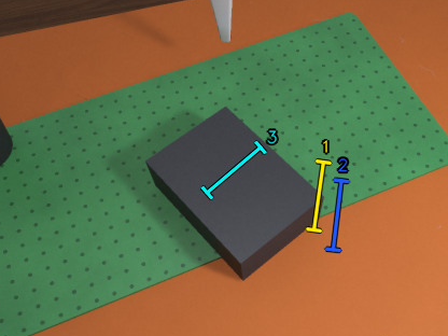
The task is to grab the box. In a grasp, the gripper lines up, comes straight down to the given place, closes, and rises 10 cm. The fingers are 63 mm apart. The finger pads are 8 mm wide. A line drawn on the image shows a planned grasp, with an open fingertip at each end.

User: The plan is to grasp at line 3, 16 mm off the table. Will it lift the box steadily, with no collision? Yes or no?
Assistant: No
